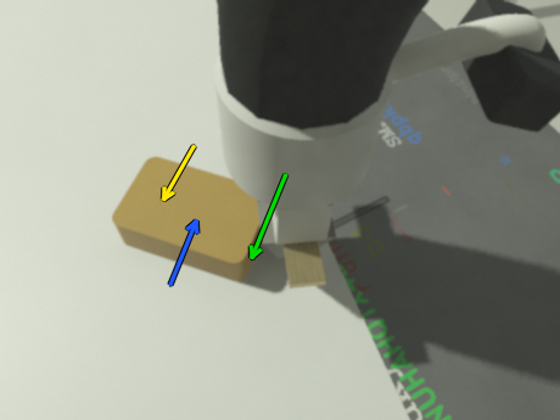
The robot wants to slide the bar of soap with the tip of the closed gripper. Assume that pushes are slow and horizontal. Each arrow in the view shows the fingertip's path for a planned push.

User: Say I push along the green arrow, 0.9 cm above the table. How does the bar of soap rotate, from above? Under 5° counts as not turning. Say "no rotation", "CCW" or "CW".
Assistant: CW
